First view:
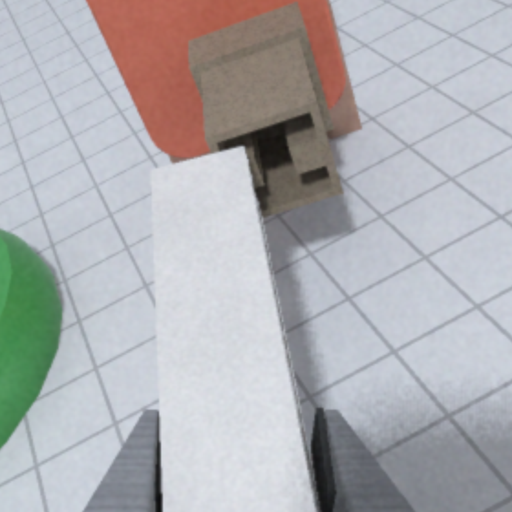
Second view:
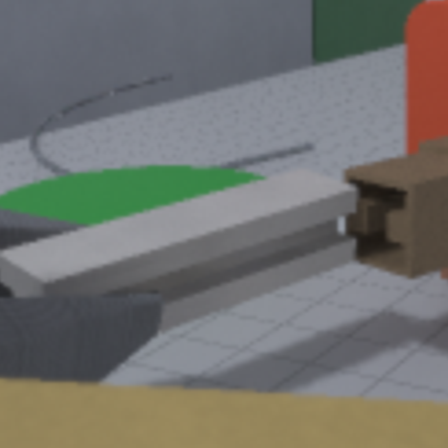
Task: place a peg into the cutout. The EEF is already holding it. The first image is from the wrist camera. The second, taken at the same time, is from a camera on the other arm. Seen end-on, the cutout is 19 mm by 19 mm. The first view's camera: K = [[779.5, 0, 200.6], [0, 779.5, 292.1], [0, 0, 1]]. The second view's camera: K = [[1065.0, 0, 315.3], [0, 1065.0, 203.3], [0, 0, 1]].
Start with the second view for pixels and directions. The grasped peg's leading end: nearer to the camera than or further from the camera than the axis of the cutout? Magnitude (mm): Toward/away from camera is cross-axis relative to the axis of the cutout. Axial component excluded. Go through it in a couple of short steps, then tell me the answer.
The second view: tip at (328, 214), cutout at (377, 223)
The first view: tip at (208, 195), cutout at (276, 166)
Let g be the gap along the axis, d the offset away from the second view's camera, and s the offset downward in the second view
s ≈ -5.1 mm
In the second view it looks 10.8 mm out along the axis: 0.73 g + 0.68 d + 0.01 s = 10.8
In the first view it looks -14.5 mm across the axis (right is positive): -0.88 d + 0.48 s = -14.5
Solving: g = 2.1 mm, d = 13.7 mm
Final answer: 13.7 mm further
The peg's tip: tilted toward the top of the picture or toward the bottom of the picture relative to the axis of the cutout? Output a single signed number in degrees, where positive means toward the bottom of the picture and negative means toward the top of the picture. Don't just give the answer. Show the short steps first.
Tip at (328, 214)
50 mm back along its center line: (160, 268)
If it were straight, that would be at (155, 259)
The difference has a component of 9.7 px toward the bottom of the picture
At about 4.69 px/mm, that's 9.7 / 4.69 = 2.1 mm
Its tail end leans asin(2.1 / 50) = 2° that way, so its tip points toward the top of the picture
Final answer: -2
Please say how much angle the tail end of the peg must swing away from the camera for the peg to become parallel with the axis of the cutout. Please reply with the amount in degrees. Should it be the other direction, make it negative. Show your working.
If it were straight, the peg would be seen about 50° from end-on
It's seen about 49° from end-on
Its tail end leans 50 - 49 = 1° nearer to the camera, so its tip points further from the camera
Final answer: +1
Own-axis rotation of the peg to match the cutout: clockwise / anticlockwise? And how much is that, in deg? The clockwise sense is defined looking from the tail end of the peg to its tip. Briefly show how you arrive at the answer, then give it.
Across its tip, its midline runs from (327, 250) to (329, 177)
Matched to the cutout, that would run from (330, 250) to (326, 176)
So it's rolled about 6° clockwise
Final answer: 6° anticlockwise
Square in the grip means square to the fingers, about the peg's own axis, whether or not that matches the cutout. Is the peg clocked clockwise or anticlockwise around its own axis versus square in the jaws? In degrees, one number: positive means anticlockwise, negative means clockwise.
+14
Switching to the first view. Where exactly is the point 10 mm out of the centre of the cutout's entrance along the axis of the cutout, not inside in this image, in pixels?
(281, 195)
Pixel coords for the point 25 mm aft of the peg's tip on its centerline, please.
(218, 277)
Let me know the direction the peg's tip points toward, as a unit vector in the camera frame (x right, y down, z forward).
[-0.07, -0.68, 0.73]
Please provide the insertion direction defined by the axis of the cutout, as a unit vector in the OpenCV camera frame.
[-0.03, -0.67, 0.74]
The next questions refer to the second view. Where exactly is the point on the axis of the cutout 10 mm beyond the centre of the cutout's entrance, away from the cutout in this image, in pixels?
(346, 231)
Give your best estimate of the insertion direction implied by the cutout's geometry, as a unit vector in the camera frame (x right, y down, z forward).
[0.75, -0.19, 0.64]
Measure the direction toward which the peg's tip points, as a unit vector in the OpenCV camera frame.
[0.73, -0.22, 0.65]
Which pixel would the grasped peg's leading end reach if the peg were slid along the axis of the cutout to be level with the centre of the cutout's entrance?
(334, 212)
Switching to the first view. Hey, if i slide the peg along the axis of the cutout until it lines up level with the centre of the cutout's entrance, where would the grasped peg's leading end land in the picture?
(208, 189)
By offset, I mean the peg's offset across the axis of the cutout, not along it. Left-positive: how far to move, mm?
-14.3 mm
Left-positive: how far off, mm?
14.3 mm
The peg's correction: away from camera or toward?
Toward the camera.
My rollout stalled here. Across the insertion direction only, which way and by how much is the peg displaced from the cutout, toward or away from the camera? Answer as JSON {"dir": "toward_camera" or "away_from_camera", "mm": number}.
{"dir": "away_from_camera", "mm": 3.3}
